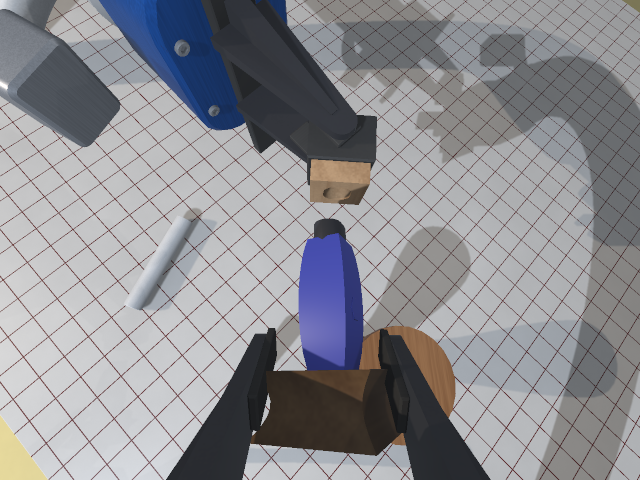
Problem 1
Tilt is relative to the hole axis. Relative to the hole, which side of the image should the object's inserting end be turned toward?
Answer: Right
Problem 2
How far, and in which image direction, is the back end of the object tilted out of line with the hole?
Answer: 4° to the right
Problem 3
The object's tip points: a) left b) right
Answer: a
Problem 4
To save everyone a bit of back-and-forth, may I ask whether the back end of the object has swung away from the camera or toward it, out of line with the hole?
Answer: Toward
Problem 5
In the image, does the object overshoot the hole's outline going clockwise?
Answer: No.
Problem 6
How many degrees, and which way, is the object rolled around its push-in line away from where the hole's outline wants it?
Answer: 27° counterclockwise.
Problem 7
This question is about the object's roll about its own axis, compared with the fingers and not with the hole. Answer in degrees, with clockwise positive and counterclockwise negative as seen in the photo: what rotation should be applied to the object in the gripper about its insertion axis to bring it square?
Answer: +24°
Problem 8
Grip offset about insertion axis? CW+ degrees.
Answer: -24°
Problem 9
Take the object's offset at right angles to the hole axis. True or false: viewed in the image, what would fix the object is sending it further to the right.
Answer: True
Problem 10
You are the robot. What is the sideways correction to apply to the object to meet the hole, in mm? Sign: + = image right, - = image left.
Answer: +2.0 mm
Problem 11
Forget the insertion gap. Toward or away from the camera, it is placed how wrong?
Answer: Too much toward the camera
